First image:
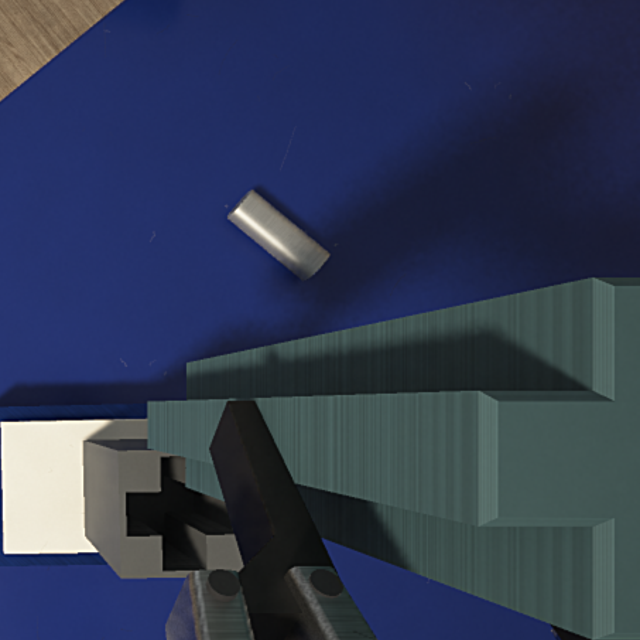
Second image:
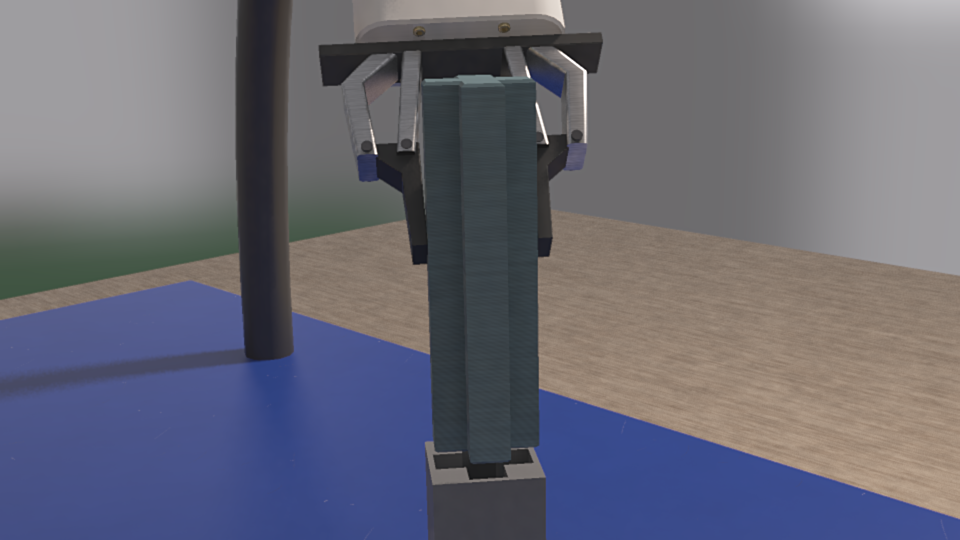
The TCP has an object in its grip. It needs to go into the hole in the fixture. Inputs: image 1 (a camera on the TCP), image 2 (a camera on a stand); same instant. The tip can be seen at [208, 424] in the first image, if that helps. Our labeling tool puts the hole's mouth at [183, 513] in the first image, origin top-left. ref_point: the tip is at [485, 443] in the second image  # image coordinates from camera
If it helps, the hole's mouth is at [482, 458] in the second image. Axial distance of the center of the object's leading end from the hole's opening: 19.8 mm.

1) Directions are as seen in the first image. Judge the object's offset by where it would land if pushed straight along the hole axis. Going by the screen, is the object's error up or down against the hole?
The error is up on the screen.

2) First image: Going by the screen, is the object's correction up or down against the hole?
The correction is down on the screen.

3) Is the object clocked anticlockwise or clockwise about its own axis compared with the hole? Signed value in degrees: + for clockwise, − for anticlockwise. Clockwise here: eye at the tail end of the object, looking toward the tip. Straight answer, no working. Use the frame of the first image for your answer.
1

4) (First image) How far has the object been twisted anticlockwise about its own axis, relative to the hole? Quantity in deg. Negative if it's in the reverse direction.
-1
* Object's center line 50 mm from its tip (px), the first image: [281, 430]
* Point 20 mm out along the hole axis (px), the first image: [203, 523]
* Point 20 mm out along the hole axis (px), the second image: [481, 413]
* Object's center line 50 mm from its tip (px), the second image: [482, 319]
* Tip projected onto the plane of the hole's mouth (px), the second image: [486, 491]
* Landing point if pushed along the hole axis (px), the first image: [188, 423]

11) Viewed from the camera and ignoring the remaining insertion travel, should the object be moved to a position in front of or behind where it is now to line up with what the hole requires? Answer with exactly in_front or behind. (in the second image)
behind

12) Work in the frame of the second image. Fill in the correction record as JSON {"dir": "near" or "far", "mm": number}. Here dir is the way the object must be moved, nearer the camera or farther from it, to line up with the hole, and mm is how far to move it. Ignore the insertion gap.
{"dir": "far", "mm": 32}
